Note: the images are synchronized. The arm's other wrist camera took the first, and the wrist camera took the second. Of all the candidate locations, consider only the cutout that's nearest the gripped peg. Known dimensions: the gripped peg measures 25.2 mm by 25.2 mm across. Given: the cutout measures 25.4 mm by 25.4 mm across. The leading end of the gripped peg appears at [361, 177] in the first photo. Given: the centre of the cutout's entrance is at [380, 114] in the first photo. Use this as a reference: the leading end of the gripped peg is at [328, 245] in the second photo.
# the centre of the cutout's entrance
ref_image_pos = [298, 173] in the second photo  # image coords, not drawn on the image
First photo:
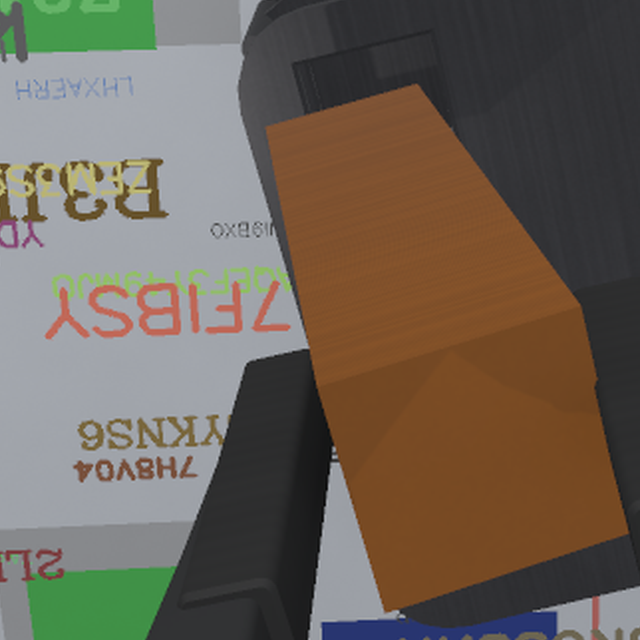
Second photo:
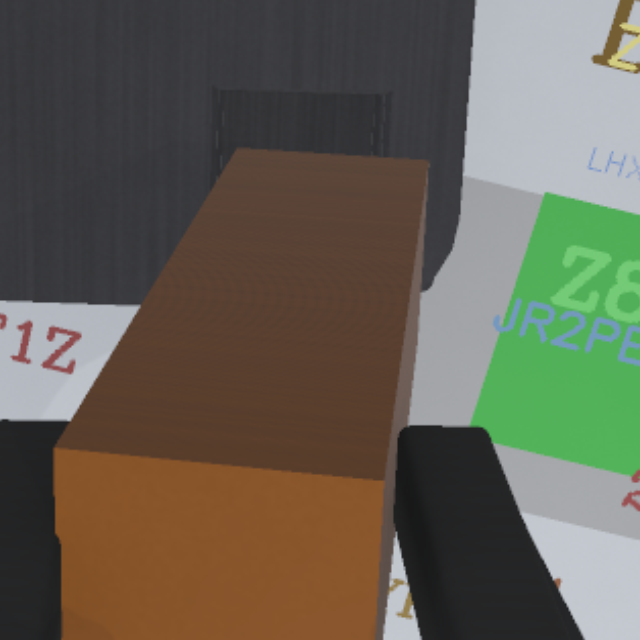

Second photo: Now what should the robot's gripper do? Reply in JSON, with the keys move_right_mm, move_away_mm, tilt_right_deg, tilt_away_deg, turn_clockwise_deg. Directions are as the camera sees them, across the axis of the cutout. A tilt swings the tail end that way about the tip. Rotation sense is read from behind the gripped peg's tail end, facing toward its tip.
{"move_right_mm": -3.6, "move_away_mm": -0.3, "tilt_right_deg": 7, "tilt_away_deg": 1, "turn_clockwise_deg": 0}

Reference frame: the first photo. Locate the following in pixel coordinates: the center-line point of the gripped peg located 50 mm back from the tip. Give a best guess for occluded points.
[412, 300]

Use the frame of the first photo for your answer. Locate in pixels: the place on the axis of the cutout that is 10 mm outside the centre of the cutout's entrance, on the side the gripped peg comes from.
[380, 130]

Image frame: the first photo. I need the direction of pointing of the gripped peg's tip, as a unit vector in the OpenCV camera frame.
[-0.18, -0.26, 0.95]

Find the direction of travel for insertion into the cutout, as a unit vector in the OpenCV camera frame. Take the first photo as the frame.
[-0.05, -0.29, 0.96]

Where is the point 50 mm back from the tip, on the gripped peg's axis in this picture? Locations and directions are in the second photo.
[278, 402]

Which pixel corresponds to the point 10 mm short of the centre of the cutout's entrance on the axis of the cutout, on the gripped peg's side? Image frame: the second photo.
[299, 193]

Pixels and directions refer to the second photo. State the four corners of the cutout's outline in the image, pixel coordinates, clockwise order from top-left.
[218, 91], [385, 96], [376, 254], [214, 248]

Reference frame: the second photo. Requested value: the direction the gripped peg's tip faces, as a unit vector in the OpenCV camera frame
[0.18, -0.28, 0.94]

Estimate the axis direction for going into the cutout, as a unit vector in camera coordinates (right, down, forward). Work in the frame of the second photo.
[0.05, -0.29, 0.95]

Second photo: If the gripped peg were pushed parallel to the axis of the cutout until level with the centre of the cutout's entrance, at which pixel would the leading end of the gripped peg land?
[322, 174]

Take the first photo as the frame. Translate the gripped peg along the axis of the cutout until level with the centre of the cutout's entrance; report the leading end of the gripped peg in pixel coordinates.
[361, 119]
